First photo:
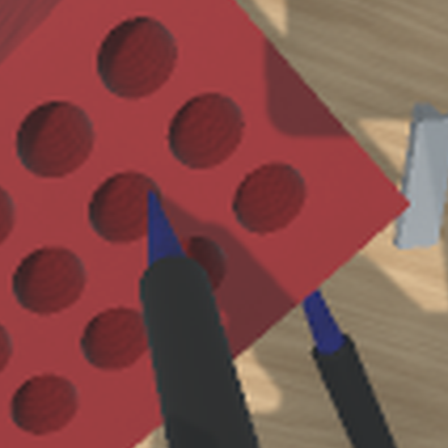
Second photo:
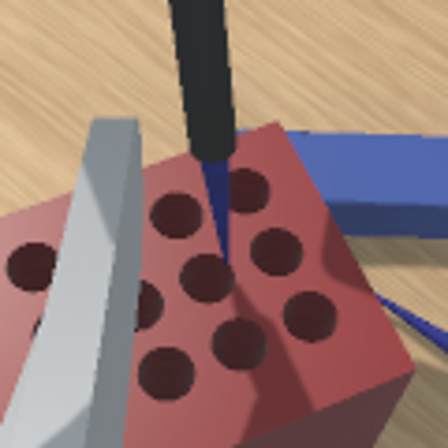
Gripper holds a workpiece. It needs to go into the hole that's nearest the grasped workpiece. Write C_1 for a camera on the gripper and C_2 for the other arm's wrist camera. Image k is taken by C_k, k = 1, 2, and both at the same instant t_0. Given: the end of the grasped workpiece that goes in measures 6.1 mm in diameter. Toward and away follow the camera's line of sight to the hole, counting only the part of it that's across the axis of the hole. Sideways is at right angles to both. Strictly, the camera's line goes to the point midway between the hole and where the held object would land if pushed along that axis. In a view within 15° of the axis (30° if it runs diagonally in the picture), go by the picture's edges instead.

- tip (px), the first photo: [151, 195]
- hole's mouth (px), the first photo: [125, 208]
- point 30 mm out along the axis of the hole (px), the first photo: [180, 304]
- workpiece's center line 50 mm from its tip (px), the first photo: [184, 332]
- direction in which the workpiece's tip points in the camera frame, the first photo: [0.01, -0.52, 0.85]
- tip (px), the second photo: [227, 263]
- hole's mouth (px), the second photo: [207, 278]
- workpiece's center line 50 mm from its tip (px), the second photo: [207, 92]
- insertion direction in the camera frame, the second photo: [-0.07, 0.52, 0.85]
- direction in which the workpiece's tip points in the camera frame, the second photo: [0.07, 0.65, 0.75]
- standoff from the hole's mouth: 3 mm
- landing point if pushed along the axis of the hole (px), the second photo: [225, 269]
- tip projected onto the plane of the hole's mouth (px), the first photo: [146, 186]
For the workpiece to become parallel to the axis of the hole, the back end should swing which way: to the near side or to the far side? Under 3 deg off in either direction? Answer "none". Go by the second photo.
near side
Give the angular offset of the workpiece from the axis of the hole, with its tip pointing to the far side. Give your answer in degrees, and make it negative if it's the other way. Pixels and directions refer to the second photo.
-9
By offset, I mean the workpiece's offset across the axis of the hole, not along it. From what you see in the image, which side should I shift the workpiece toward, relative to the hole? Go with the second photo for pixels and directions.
The left
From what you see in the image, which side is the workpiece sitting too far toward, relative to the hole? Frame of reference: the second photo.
The right
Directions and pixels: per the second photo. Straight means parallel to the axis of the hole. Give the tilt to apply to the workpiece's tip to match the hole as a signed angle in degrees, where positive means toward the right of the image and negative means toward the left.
-9°
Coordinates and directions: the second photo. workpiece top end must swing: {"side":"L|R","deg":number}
{"side":"R","deg":9}
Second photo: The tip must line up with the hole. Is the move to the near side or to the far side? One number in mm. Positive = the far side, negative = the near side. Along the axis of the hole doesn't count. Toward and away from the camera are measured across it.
-3
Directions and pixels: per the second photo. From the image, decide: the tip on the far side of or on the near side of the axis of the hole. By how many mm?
far side, 3 mm
